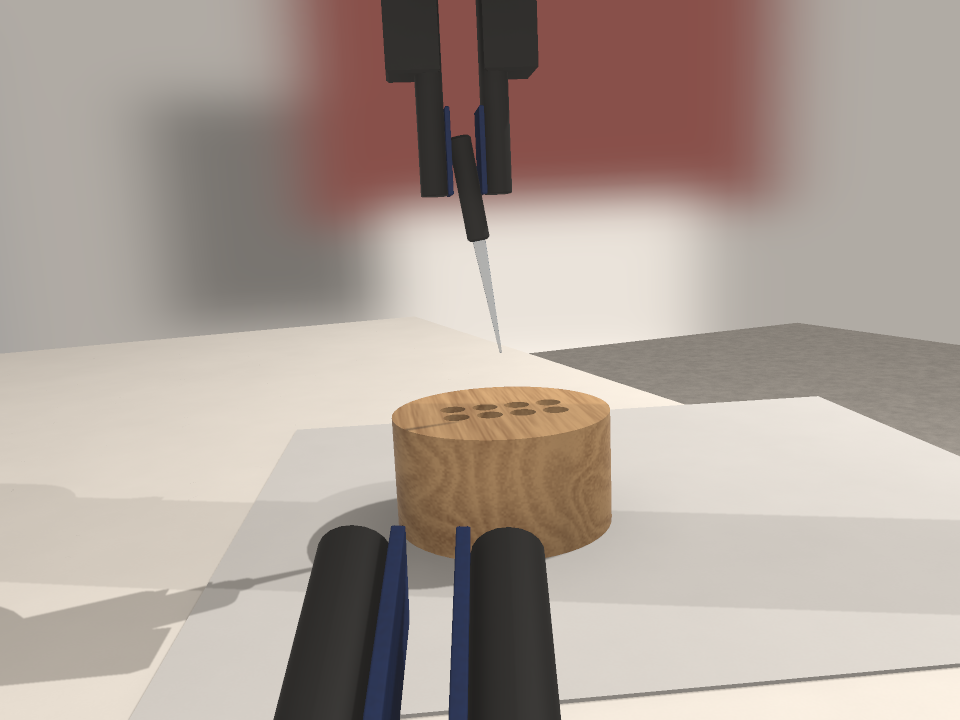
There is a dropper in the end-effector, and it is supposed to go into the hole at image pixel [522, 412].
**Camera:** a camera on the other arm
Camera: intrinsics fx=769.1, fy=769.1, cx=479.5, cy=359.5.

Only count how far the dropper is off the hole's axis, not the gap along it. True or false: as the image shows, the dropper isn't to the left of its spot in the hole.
False
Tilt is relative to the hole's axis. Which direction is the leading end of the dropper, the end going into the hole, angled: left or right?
right
